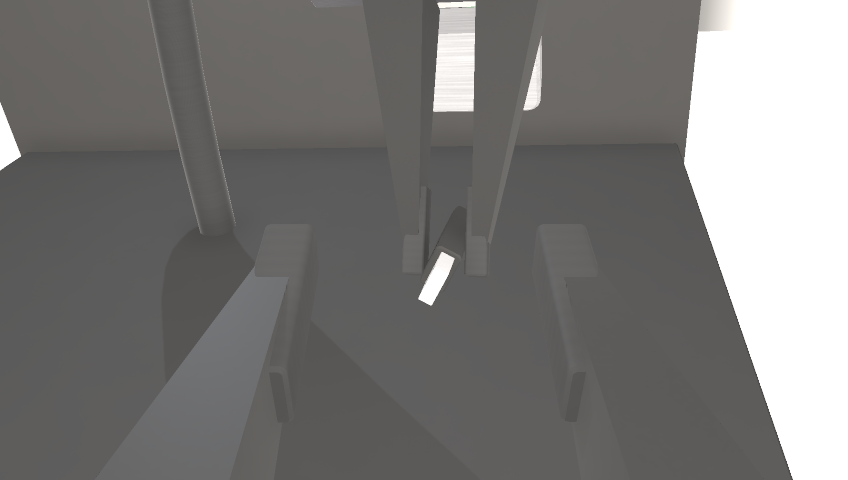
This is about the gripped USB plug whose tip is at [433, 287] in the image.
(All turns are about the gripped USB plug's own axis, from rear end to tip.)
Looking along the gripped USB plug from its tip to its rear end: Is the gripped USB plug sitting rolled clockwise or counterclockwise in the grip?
Clockwise

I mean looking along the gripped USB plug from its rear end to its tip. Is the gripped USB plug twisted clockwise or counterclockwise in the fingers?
Counterclockwise

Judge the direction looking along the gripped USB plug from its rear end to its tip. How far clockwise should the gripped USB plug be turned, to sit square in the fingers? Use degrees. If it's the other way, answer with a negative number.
28

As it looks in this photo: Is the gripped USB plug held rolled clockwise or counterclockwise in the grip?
Clockwise
